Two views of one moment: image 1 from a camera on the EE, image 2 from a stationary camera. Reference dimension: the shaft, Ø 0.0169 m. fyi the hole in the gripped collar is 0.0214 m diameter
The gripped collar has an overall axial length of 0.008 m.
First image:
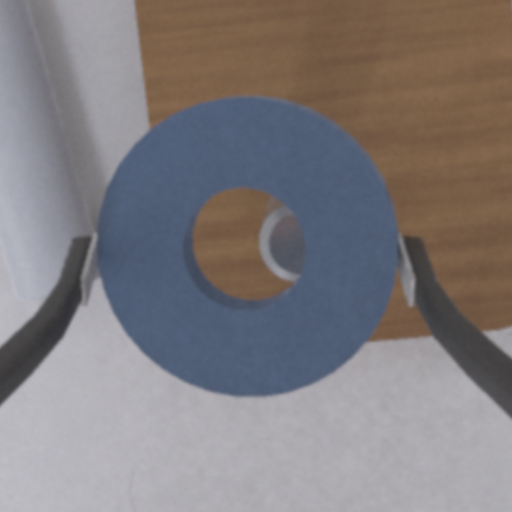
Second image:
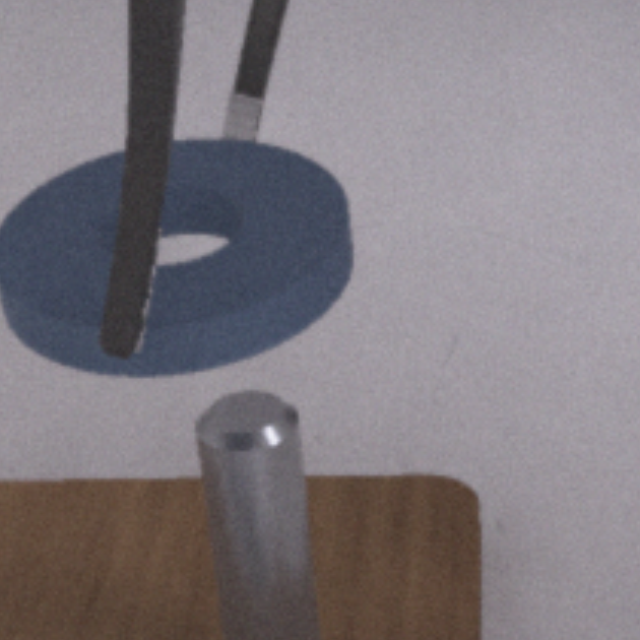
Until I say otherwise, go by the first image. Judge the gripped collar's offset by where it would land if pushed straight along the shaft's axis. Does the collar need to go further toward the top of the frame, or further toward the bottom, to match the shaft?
Further toward the bottom

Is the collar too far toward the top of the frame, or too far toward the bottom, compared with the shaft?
Too far toward the top

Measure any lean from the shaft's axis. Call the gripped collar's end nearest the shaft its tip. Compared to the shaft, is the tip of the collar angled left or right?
Right.

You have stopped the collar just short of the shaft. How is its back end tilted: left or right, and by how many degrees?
Left, 6°

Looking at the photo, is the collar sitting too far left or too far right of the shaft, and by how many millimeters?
Too far left, 8.6 mm

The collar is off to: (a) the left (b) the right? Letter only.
a

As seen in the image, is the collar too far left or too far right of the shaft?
Too far left
